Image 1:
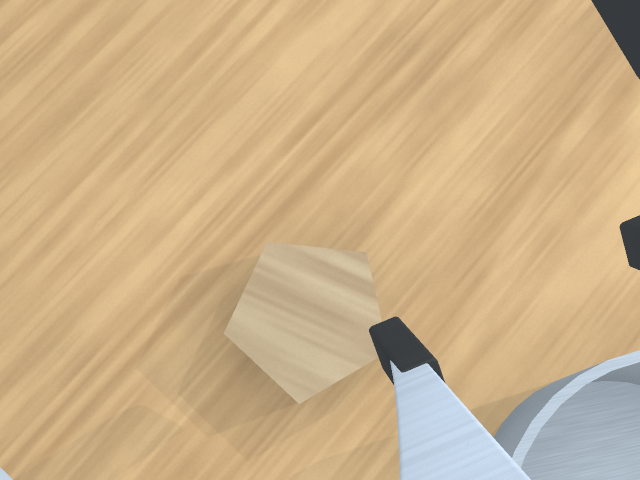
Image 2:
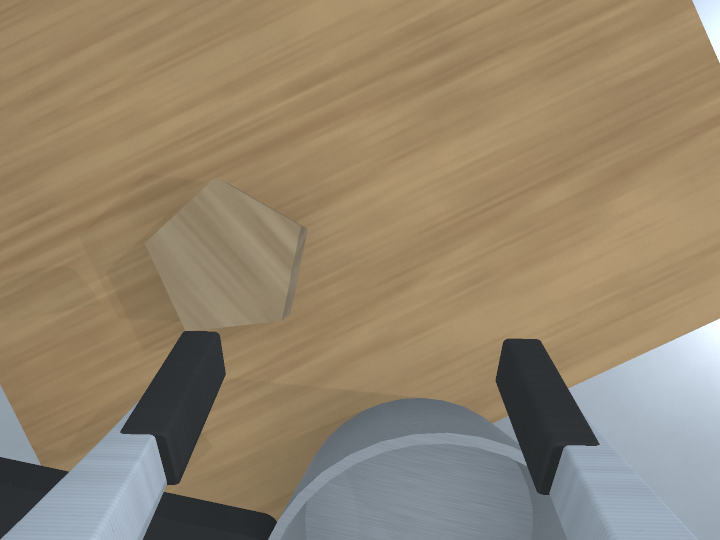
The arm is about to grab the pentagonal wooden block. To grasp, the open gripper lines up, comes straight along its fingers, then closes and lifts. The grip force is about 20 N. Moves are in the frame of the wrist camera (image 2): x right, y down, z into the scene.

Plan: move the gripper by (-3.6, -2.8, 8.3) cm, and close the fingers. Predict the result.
A finger hits the pentagonal wooden block on the way in.

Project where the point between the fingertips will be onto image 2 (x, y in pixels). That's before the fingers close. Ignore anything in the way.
(277, 253)

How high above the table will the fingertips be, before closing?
0.6 cm

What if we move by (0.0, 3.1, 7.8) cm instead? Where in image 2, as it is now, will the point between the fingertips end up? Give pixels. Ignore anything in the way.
(360, 394)
